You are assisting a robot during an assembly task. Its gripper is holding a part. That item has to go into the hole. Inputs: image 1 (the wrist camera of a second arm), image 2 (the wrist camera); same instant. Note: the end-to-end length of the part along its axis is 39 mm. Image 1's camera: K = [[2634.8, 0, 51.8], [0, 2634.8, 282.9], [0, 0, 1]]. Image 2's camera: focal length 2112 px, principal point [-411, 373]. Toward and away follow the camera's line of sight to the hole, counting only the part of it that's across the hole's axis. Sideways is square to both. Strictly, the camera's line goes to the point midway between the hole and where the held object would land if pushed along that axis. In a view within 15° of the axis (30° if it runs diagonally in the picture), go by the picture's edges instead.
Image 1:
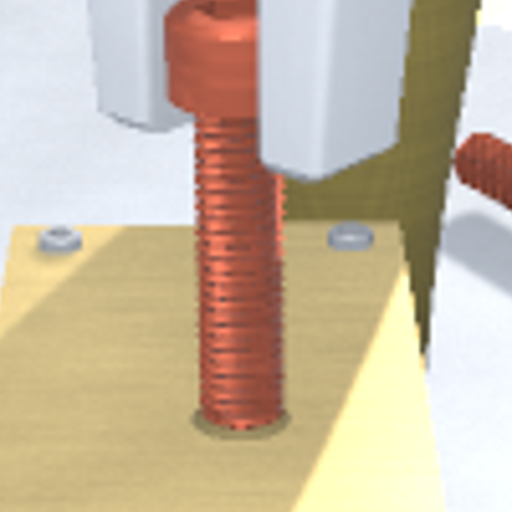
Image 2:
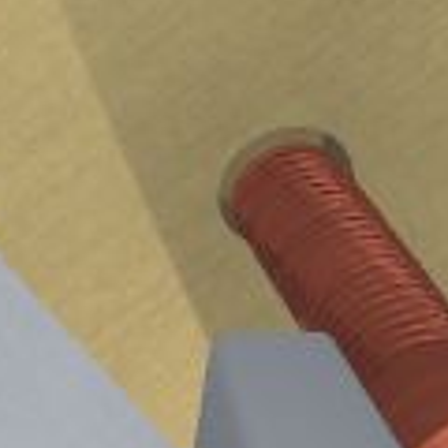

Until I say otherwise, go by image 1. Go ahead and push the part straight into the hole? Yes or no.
Yes. It's lined up and straight, so guide it straight in.
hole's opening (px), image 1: [241, 418]
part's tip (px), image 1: [242, 411]
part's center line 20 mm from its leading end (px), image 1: [239, 210]
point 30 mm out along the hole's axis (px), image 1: [239, 111]
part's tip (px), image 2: [288, 194]
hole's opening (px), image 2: [285, 187]
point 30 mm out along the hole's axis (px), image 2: [440, 421]
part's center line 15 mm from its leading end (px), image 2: [360, 298]
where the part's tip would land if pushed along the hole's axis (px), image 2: [285, 190]
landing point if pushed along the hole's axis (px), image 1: [242, 417]
